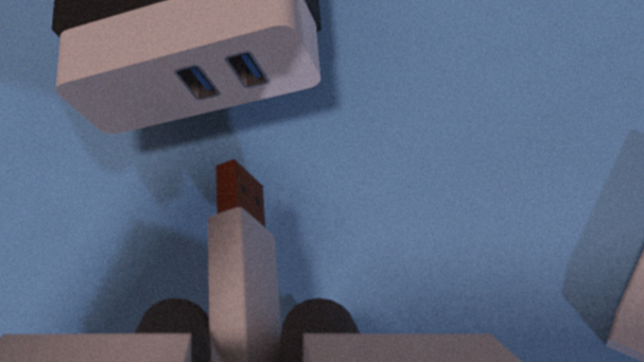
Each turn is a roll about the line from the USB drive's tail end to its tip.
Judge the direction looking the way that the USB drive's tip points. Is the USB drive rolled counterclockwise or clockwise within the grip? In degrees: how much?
Counterclockwise, 30°

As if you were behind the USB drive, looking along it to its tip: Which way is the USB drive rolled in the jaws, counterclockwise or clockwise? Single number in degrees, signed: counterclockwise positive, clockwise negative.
30

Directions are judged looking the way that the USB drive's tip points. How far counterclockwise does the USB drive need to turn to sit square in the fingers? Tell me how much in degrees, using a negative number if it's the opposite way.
-30

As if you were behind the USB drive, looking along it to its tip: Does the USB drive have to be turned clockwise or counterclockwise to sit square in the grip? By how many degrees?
Clockwise, 30°
